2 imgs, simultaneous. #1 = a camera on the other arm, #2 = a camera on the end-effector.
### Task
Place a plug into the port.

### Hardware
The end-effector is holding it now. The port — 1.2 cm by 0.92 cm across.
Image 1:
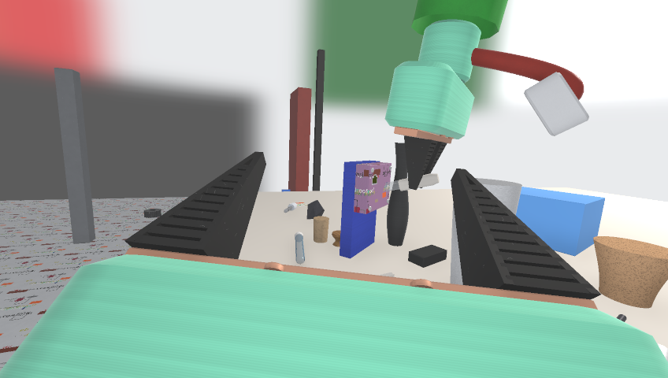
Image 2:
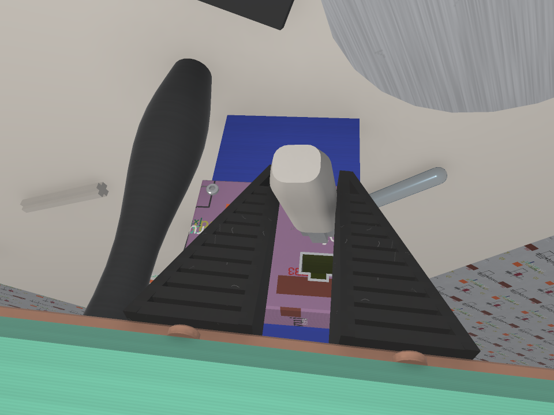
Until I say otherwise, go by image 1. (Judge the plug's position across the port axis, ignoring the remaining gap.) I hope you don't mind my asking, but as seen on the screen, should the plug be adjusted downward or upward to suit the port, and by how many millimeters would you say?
Upward, 6.6 mm
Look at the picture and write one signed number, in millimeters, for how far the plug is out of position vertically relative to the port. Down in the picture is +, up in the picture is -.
+6.6 mm
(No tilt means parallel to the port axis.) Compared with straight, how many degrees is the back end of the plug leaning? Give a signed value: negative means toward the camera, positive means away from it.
+4°
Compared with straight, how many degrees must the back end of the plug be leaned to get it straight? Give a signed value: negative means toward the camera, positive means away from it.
-4°
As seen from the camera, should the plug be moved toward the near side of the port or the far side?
near
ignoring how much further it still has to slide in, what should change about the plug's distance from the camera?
make it closer
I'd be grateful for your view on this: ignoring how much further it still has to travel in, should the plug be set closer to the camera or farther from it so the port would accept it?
closer
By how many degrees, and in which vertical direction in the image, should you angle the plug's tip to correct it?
18° up
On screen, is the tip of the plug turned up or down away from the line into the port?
down
